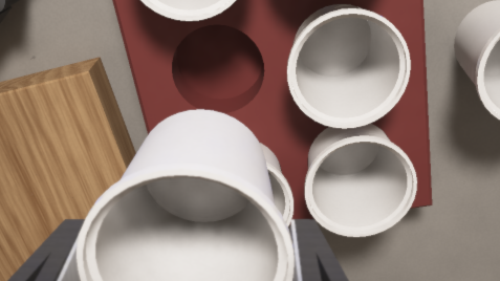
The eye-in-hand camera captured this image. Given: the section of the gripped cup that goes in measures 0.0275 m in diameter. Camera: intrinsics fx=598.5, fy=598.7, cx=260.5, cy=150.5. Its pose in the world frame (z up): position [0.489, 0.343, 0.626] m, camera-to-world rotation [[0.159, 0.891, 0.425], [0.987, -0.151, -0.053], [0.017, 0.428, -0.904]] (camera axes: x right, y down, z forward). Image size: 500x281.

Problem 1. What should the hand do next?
It's lined up and straight, so slide it straight in.
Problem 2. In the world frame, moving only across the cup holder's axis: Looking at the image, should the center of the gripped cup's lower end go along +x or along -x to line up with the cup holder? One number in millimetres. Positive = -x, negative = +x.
-0.2
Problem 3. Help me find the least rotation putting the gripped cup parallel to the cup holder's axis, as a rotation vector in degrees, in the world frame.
[0, 0, 0]
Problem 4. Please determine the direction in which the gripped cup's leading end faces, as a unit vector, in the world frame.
[0.01, 0.00, -1.00]
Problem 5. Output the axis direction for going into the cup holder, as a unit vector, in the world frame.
[0.00, 0.00, -1.00]
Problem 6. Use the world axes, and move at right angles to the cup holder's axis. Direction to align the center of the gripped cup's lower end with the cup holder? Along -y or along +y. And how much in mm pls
0.0 mm
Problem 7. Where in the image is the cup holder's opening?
(218, 70)
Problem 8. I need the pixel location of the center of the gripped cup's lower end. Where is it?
(202, 169)
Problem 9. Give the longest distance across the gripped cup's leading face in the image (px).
128 px
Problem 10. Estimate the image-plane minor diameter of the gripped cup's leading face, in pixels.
113 px
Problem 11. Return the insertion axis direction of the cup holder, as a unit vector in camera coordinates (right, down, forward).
[-0.02, -0.43, 0.90]
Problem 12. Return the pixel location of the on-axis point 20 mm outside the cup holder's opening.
(214, 91)
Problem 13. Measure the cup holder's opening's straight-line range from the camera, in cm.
19.5 cm
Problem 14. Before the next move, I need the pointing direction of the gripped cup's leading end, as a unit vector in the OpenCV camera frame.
[-0.01, -0.42, 0.91]
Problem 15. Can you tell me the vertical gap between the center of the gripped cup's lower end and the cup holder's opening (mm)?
70.0 mm
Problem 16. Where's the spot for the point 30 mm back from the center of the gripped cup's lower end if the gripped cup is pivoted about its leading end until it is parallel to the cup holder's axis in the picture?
(189, 249)
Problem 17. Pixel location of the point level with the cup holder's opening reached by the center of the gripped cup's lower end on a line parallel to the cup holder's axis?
(218, 69)
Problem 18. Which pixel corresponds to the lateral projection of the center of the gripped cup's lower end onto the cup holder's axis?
(202, 170)
